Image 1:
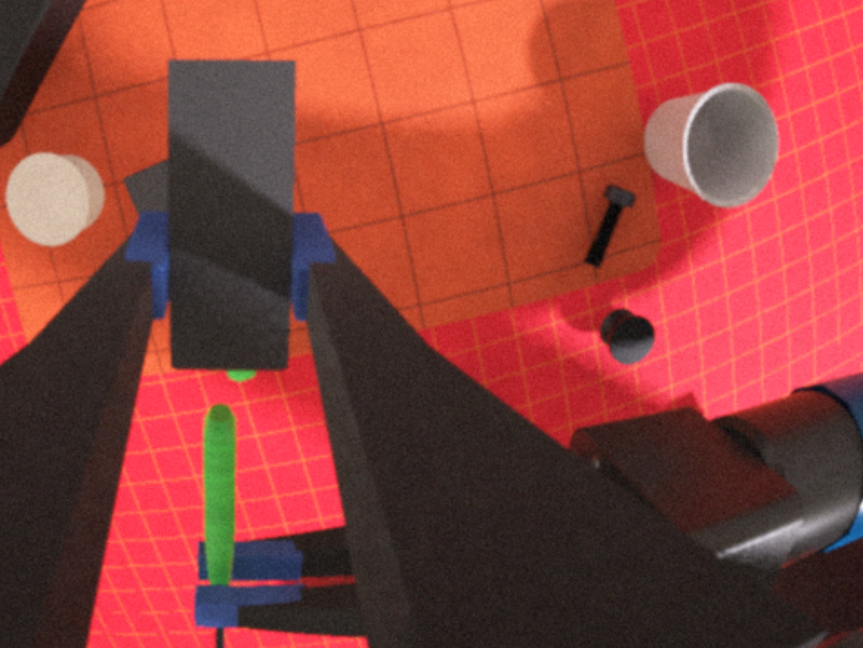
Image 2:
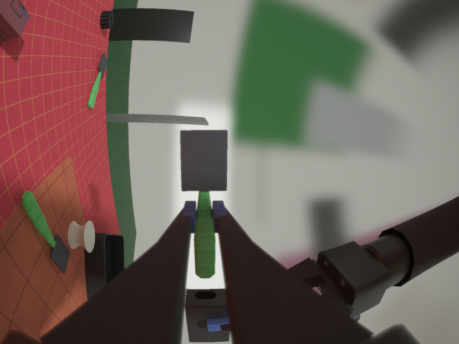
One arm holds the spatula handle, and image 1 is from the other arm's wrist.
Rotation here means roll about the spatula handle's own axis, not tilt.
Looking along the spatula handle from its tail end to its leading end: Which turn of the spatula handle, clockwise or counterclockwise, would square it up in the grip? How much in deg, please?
0°

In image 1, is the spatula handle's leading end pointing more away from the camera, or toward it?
Toward
